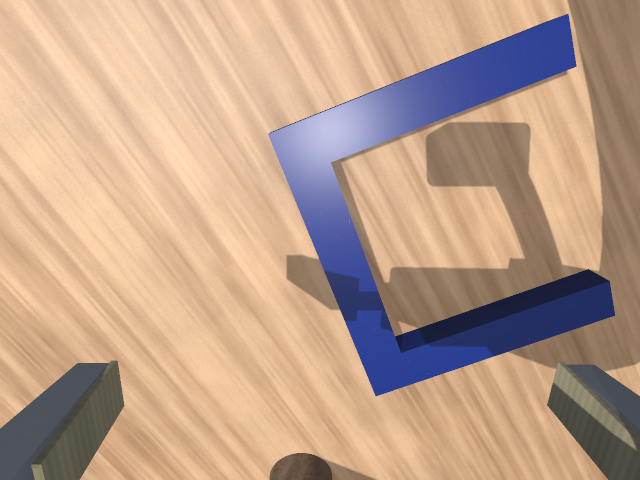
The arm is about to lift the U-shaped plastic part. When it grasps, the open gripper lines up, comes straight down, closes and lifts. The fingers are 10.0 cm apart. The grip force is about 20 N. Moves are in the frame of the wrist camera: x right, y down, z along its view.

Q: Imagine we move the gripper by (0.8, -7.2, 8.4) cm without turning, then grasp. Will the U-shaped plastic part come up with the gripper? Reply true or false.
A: true

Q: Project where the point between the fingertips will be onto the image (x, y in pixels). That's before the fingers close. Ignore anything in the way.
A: (348, 152)

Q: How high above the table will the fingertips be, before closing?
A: 0.6 cm

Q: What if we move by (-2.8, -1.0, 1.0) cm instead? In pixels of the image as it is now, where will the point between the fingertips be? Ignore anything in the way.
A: (231, 331)

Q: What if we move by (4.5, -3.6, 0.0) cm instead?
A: (536, 227)

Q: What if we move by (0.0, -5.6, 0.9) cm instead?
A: (340, 150)

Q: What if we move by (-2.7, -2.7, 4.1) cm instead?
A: (256, 259)

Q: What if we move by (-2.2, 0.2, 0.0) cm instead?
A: (246, 390)

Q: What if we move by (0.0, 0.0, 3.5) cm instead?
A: (336, 343)
